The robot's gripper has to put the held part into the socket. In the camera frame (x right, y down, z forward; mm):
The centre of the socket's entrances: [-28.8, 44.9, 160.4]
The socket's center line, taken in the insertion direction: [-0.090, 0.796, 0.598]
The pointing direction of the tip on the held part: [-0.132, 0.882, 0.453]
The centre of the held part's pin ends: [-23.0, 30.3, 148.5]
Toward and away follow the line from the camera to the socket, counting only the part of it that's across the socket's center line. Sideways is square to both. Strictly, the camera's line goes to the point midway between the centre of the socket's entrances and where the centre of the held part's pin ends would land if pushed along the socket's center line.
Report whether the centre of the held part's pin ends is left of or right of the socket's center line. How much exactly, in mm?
right, 3.9 mm
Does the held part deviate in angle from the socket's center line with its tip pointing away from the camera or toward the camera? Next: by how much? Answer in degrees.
toward, 9.2°
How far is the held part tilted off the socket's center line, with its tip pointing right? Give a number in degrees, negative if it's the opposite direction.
-3.8
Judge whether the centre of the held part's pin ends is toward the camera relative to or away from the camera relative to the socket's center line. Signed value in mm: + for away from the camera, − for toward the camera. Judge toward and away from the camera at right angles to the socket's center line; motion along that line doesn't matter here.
-1.3
